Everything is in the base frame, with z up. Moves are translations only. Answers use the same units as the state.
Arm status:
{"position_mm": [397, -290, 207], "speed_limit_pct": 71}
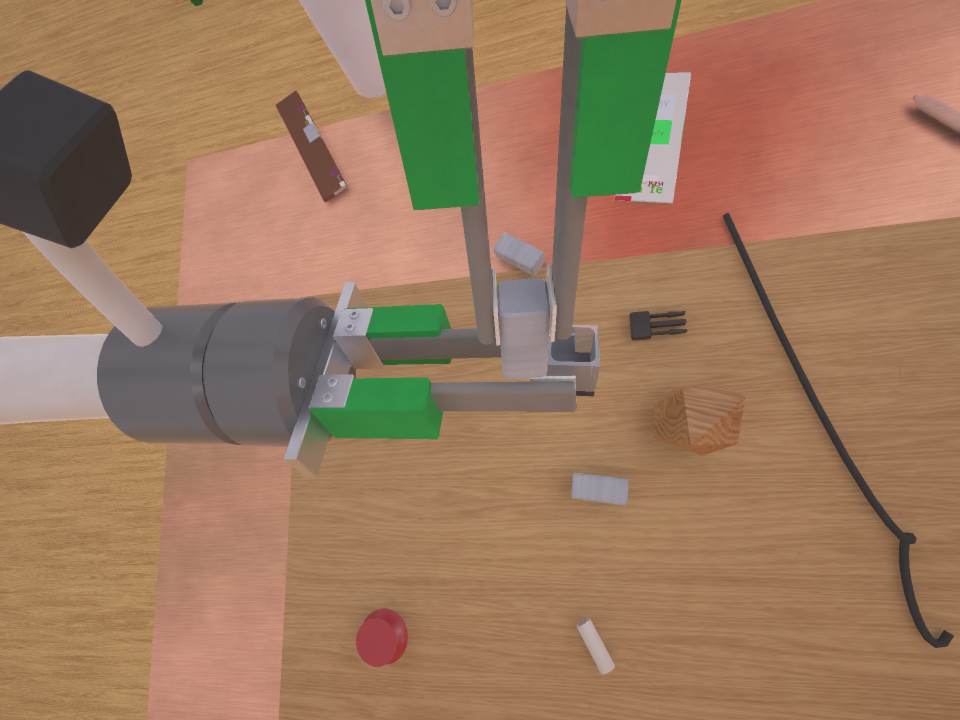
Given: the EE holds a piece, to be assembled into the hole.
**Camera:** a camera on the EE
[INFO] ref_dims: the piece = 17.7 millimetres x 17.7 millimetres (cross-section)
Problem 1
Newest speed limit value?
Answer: 71%
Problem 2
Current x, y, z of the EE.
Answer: [397, -290, 207]
